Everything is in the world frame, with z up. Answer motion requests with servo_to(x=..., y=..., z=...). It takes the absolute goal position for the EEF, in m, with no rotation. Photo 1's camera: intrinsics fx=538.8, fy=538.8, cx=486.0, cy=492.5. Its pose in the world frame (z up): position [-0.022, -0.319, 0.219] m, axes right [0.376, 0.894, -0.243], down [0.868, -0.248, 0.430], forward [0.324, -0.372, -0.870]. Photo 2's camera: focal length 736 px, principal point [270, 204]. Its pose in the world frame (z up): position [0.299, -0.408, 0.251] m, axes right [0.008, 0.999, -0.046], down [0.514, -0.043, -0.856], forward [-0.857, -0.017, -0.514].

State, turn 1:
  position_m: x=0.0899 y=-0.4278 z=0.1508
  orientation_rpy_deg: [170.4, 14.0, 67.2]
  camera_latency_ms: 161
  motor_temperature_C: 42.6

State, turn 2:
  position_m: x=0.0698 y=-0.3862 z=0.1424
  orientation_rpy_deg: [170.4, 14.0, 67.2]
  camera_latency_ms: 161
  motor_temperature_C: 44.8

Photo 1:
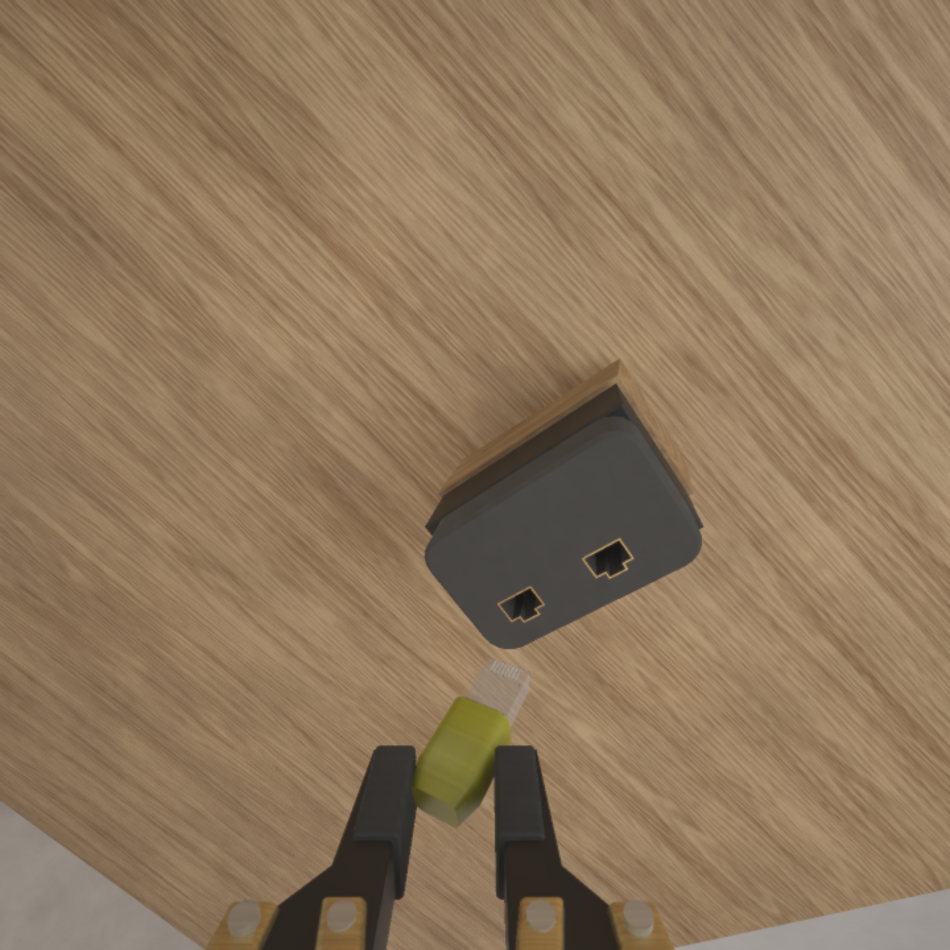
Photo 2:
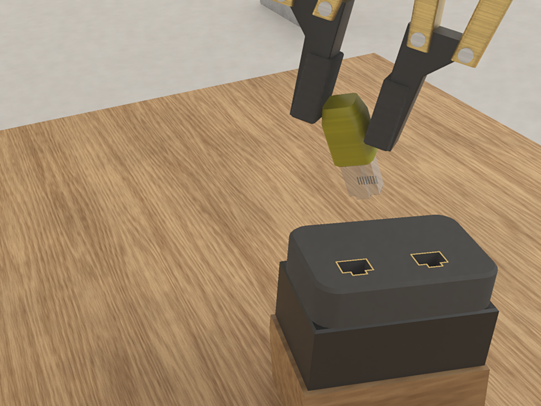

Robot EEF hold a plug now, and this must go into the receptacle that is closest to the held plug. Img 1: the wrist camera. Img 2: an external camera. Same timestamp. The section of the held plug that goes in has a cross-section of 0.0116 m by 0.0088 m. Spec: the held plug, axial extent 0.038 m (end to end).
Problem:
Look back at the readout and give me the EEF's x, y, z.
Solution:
x=0.0698 y=-0.3862 z=0.1424
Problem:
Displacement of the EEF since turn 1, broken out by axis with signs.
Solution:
x=-0.0201 y=0.0416 z=-0.0084
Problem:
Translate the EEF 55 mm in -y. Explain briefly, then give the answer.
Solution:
Now at x=0.0698 y=-0.3862 z=0.1424
Move by x=0.0000 y=-0.0550 z=0.0000
x: 0.0698 + 0.0000 = 0.0698
y: -0.3862 - 0.0550 = -0.4412
z: 0.1424 + 0.0000 = 0.1424
Final answer: servo_to(x=0.0698, y=-0.4412, z=0.1424)
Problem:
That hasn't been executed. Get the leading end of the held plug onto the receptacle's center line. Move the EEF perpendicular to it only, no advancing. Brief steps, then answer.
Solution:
Now at x=0.0698 y=-0.3862 z=0.1424
Move by x=0.0008 y=-0.0006 z=0.0001
x: 0.0698 + 0.0008 = 0.0706
y: -0.3862 - 0.0006 = -0.3868
z: 0.1424 + 0.0001 = 0.1425
Final answer: servo_to(x=0.0706, y=-0.3868, z=0.1425)
